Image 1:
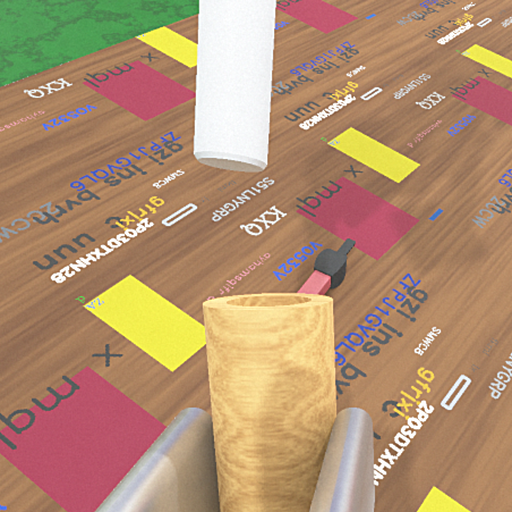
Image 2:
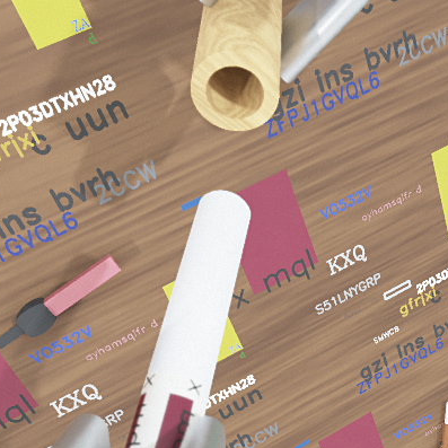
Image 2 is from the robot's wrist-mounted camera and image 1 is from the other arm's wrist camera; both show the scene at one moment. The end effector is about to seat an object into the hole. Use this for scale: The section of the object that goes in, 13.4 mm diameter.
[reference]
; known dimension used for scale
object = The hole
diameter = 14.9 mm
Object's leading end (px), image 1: (231, 165)
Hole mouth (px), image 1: (269, 300)
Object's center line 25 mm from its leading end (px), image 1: (237, 27)
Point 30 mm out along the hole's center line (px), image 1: (259, 123)
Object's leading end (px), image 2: (225, 207)
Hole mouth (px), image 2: (235, 93)
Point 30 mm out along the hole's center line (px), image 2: (226, 178)
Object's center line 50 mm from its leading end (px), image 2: (178, 383)
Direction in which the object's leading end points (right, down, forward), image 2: [0.15, -0.86, 0.49]
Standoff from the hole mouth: 24.7 mm
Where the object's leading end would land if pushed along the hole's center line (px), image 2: (231, 142)
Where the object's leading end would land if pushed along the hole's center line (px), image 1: (239, 292)
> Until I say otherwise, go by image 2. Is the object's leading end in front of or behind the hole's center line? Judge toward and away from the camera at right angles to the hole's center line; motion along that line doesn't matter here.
Behind
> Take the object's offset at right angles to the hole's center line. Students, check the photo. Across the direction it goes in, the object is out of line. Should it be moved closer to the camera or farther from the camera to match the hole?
Closer
